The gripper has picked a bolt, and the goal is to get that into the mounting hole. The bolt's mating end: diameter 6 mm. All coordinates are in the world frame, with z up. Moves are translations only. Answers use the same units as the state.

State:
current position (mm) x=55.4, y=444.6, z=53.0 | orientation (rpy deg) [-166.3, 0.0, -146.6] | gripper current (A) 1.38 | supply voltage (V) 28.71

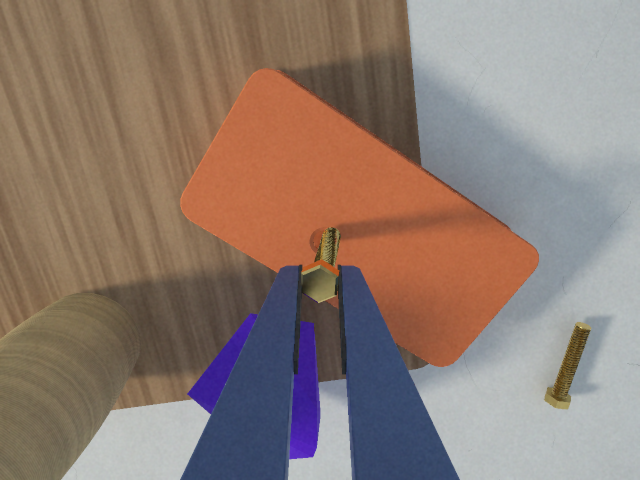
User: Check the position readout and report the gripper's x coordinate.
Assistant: 55.4 mm
